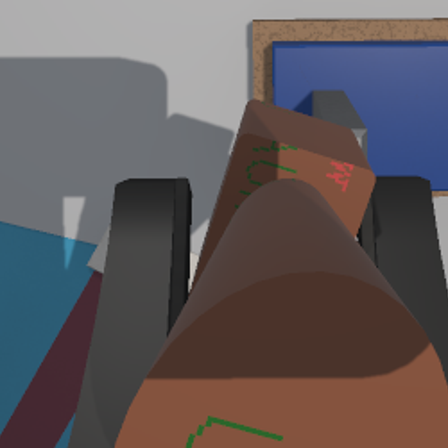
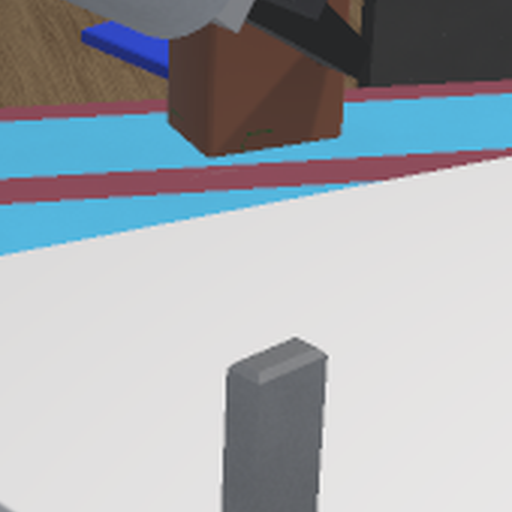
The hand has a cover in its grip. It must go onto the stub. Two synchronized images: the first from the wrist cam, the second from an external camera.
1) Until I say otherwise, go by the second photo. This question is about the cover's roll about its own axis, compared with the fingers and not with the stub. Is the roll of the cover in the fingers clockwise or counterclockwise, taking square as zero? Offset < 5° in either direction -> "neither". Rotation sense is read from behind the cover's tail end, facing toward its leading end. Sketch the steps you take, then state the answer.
Across its leading end, its midline runs from [185, 140] to [321, 119]
Square in the fingers, that would run from [198, 149] to [307, 111]
So it's rolled about 18° clockwise
Answer: clockwise
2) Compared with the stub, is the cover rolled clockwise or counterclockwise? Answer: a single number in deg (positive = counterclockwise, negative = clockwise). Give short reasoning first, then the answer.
Across its leading end, its midline runs from [185, 140] to [321, 119]
Matched to the stub, that would run from [198, 149] to [307, 111]
So it's rolled about 18° clockwise
Answer: -18
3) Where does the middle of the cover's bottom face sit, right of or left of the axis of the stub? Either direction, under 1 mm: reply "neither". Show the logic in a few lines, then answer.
Leading end at [254, 130], stub at [278, 354]
Gap along the axis ≈ 29.6 mm
Pushed straight on, it lands at [245, 315]
Its miss has a component of 34.4 px left
Scale that way ≈ 6.8 px/mm
Offset = 34.4 / 6.8 = 5.1 mm
Answer: left
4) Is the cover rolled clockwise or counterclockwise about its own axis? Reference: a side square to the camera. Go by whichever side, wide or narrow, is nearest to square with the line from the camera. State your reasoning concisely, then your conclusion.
Across its leading end, its midline runs from [185, 140] to [321, 119]
Square to the camera, that would run from [178, 127] to [329, 133]
So it's rolled about 27° counterclockwise
Answer: counterclockwise
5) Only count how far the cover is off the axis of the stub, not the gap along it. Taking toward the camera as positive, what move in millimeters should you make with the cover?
11.6 mm
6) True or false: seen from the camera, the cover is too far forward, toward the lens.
False
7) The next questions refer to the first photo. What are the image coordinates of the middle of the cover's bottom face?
[277, 192]
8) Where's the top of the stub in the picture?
[347, 172]
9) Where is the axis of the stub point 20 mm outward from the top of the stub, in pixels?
[360, 206]
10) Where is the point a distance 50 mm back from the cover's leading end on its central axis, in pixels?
[277, 377]
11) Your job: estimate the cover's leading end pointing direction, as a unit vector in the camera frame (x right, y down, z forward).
[-0.02, -0.22, 0.98]
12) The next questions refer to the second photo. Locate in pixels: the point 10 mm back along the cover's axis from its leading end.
[257, 63]
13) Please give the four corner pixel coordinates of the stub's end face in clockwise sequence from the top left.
[238, 360], [296, 336], [316, 347], [259, 372]
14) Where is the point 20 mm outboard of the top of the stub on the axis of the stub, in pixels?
[284, 228]
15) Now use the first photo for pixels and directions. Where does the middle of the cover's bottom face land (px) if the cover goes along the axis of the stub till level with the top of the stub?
[275, 145]
